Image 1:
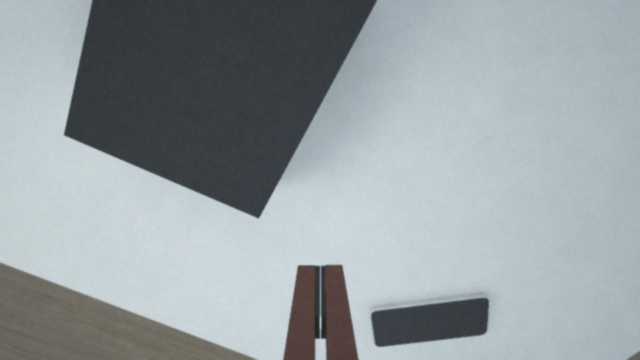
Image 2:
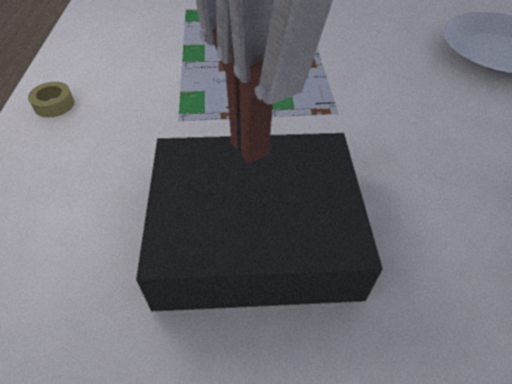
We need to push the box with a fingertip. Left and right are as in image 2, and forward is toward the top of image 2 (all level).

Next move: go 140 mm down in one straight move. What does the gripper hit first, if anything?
Nothing
